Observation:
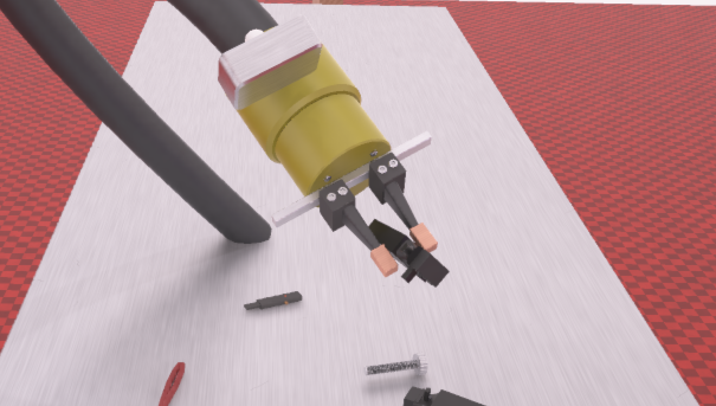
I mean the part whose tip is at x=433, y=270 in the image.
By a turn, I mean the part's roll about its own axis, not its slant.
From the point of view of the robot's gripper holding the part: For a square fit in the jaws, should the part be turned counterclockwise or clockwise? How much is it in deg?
24° counterclockwise
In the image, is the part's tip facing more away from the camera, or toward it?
toward
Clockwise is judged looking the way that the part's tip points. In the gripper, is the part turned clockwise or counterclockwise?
clockwise
